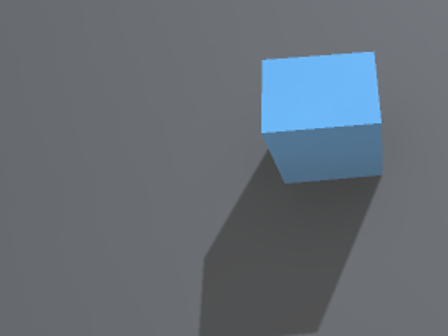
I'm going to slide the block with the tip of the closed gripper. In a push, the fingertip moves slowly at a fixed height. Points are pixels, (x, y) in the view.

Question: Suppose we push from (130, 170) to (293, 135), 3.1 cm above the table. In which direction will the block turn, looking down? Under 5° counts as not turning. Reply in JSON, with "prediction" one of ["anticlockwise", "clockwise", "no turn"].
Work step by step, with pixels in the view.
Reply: In the view, it goes mostly right.
The center of mass is at (326, 121). Projected to the push's height, it's at (324, 109).
The push's line passes below the center of mass.
Pushing right, below the center of mass, turns it counterclockwise.
Answer: {"prediction": "anticlockwise"}
